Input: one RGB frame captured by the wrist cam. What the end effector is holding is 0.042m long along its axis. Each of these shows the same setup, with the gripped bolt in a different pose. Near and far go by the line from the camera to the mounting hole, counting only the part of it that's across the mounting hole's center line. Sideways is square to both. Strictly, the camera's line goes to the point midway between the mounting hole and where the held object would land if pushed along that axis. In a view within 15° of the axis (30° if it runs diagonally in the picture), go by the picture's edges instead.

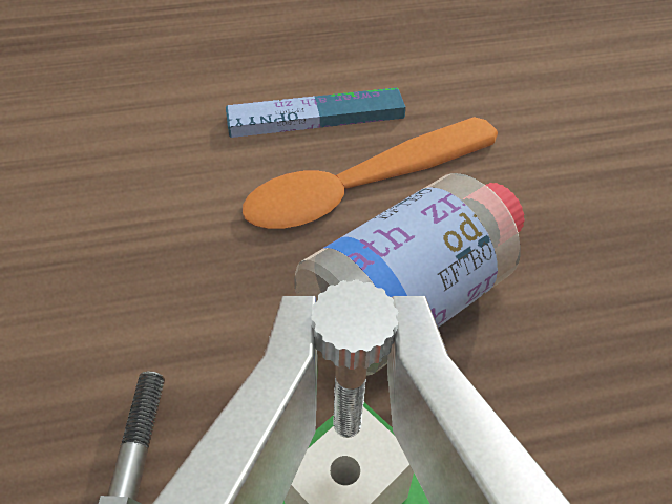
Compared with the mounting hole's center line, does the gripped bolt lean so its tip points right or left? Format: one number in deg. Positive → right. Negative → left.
-1
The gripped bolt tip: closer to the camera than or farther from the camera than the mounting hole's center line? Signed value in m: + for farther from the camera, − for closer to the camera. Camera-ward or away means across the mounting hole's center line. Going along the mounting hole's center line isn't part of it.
0.0005
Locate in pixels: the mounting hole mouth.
(345, 470)
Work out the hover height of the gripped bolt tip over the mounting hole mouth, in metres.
0.0230

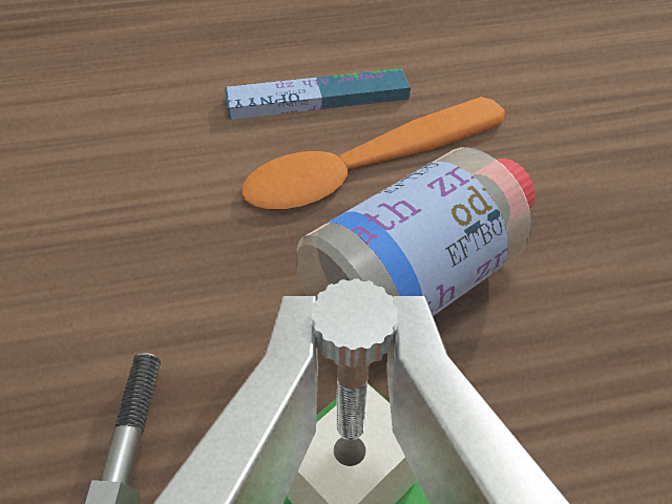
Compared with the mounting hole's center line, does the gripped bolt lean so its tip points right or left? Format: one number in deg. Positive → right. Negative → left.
0
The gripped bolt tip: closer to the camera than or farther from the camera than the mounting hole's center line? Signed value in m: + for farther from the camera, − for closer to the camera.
0.0000
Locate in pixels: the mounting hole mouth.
(349, 450)
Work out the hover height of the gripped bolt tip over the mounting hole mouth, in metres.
0.0112

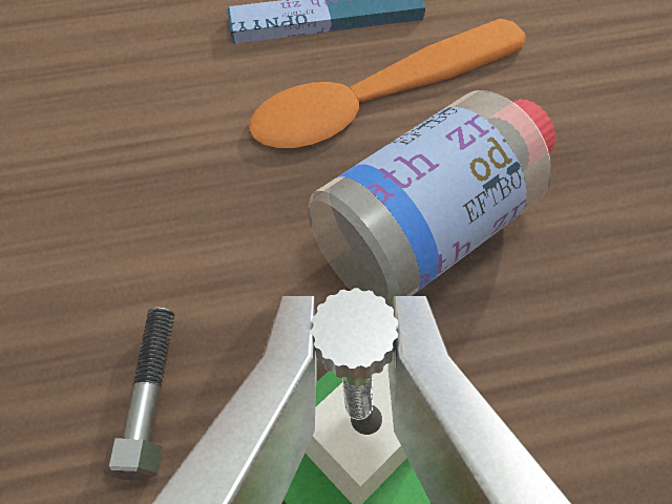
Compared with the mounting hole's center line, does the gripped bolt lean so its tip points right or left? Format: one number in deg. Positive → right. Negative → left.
3
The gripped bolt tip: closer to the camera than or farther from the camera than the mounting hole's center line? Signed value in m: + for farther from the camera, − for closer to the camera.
-0.0006
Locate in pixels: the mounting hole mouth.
(366, 418)
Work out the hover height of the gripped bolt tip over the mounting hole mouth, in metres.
0.0098

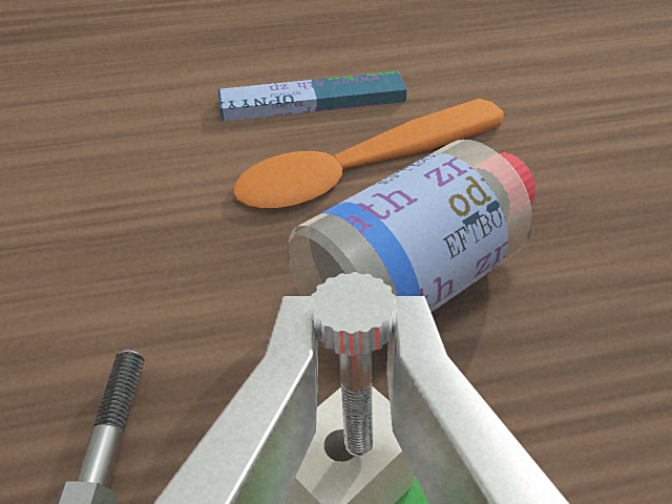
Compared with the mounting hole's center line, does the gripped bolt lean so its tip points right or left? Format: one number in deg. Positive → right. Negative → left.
3
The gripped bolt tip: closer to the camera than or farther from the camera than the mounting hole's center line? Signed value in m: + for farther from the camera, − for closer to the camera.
-0.0006
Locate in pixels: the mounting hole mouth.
(341, 445)
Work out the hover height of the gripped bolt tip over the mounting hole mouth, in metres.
0.0018

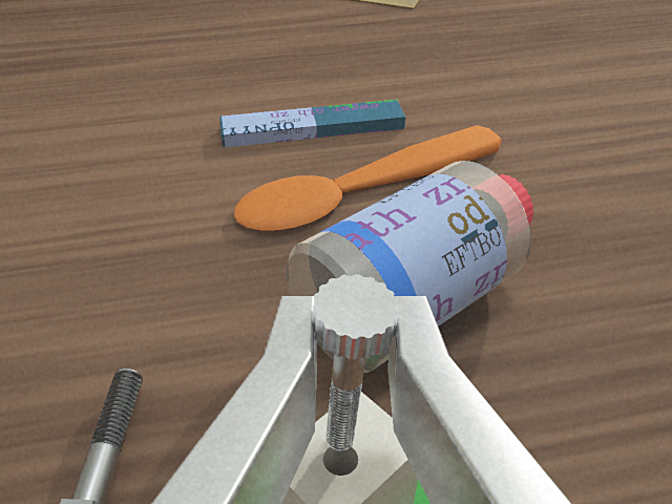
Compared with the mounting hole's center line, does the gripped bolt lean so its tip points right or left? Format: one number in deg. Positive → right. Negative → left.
-3
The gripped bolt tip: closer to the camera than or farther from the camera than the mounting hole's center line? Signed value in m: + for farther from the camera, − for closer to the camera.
0.0033
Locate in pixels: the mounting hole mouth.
(340, 459)
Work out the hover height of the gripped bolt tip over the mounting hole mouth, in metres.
0.0023

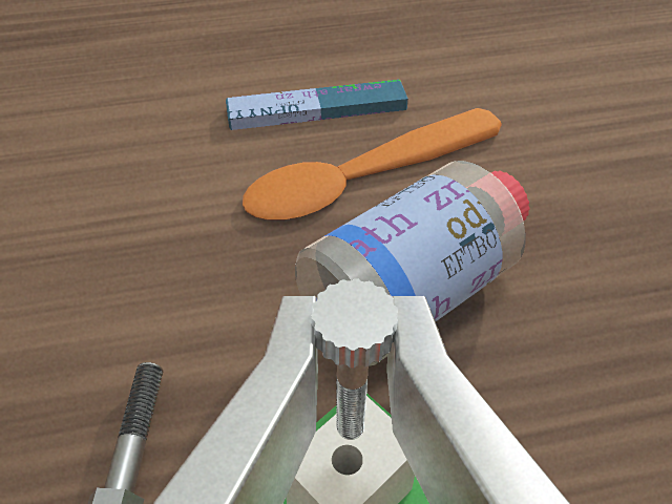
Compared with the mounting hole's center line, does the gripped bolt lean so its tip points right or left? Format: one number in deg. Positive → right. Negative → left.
0
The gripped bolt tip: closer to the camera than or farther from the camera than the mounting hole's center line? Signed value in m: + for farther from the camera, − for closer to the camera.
-0.0004
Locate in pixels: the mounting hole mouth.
(347, 459)
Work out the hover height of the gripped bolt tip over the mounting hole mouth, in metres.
0.0171

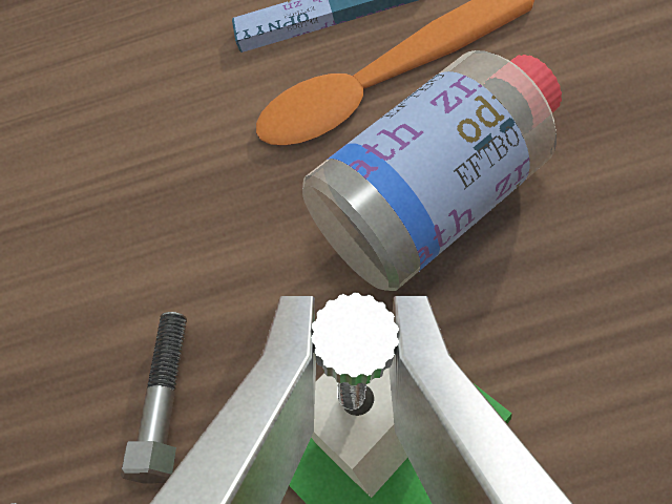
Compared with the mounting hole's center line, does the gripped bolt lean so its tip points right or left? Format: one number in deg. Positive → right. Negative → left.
-7
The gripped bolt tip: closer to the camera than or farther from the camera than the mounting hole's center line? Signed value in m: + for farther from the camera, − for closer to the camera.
0.0009
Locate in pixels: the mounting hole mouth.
(357, 399)
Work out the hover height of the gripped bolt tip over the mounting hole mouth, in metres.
0.0007
